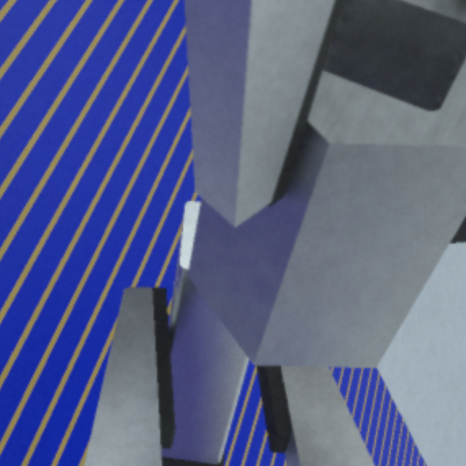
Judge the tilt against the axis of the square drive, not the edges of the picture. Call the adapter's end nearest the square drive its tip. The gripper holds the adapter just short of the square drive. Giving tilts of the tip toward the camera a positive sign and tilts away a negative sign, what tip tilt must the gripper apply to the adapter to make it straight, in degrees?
+4°
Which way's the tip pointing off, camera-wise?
Away from the camera.
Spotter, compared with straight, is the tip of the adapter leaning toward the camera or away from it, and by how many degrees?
Away from the camera, 4°
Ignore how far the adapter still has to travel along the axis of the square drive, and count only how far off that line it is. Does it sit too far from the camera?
No.
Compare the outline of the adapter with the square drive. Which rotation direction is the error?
Clockwise
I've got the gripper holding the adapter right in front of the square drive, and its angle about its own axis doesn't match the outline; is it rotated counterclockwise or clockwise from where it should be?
It's rotated 23° clockwise from where it should be.
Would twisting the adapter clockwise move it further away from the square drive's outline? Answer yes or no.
Yes
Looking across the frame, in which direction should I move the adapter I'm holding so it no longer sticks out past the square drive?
To the left.
